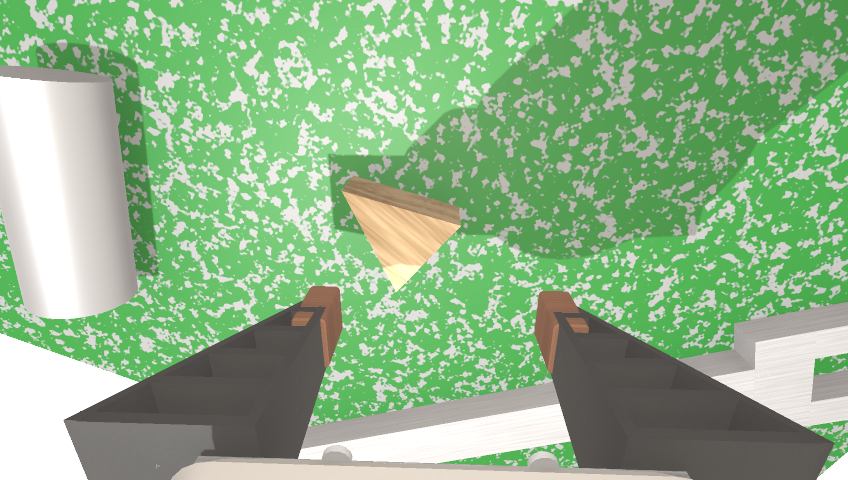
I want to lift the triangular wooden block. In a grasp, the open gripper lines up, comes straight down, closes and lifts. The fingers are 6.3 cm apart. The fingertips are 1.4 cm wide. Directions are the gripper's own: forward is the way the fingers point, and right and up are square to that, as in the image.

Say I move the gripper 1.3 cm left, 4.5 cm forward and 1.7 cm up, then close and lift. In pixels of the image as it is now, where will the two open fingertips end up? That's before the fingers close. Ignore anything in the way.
(329, 212) and (484, 215)

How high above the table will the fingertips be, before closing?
1.0 cm

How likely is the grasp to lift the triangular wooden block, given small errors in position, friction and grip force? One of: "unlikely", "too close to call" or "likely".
likely
